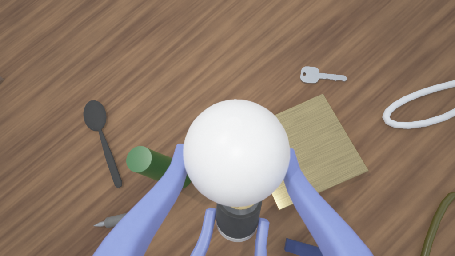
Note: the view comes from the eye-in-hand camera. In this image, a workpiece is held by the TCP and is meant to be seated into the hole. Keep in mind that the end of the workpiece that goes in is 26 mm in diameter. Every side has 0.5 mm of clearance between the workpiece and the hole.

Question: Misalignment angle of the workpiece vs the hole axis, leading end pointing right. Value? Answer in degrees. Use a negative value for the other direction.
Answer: 4

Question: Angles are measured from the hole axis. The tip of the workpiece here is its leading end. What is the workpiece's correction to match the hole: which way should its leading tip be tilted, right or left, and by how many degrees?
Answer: Left, 4 degrees

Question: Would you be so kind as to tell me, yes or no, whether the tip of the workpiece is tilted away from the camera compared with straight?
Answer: Yes

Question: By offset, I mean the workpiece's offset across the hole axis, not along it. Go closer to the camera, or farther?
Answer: Farther.
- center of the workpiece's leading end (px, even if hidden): [240, 191]
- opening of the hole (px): [239, 197]
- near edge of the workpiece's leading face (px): [239, 208]
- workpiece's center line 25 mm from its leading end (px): [239, 176]
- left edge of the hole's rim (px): [220, 195]
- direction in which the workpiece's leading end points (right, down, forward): [0.08, 0.53, 0.85]
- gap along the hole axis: 12.5 mm
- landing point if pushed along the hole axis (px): [239, 202]
